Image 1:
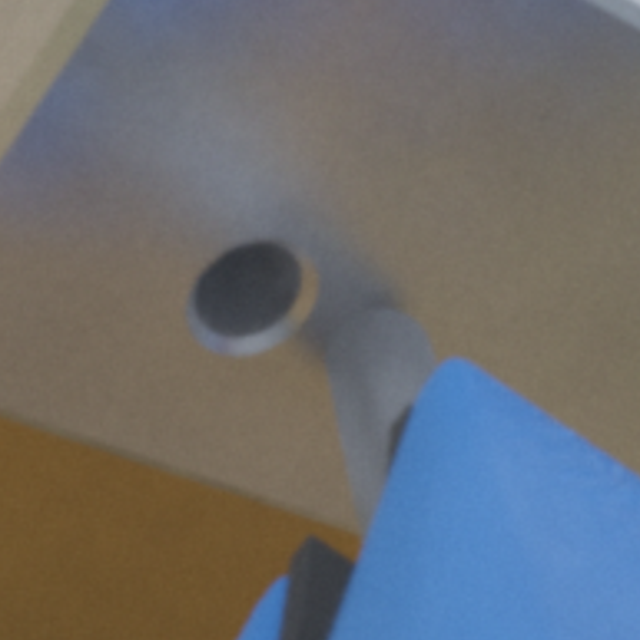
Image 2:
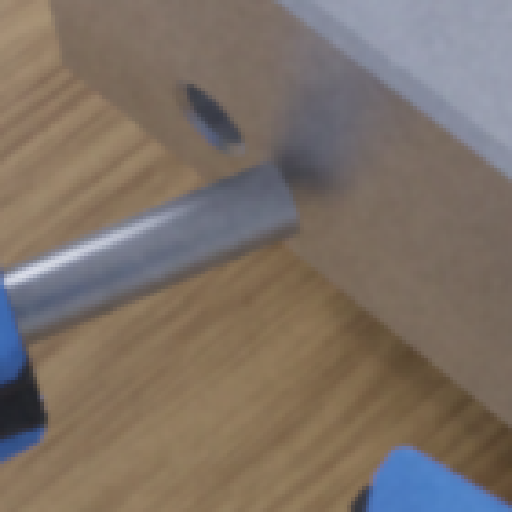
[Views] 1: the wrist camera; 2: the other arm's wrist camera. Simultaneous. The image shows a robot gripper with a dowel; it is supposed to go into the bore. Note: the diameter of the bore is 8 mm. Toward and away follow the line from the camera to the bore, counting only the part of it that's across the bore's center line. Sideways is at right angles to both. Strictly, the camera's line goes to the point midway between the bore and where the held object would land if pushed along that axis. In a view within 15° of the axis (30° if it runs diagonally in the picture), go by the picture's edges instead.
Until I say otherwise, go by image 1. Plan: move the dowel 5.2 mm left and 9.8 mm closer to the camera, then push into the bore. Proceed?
No. Tilt the dowel's tail end 8° right and 21° farther from the camera, pivoting on its tip. Then make that move, and push it straight in.
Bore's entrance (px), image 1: [253, 297]
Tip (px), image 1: [378, 358]
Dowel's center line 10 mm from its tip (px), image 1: [394, 416]
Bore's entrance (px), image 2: [208, 119]
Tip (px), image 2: [282, 197]
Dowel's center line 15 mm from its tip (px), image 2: [139, 256]
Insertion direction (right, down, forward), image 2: [0.67, -0.67, 0.31]
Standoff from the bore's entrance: 1.6 mm
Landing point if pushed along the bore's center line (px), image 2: [293, 187]
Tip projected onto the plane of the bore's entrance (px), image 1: [370, 345]
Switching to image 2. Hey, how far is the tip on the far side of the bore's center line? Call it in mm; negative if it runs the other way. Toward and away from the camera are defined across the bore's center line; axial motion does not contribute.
-4.0
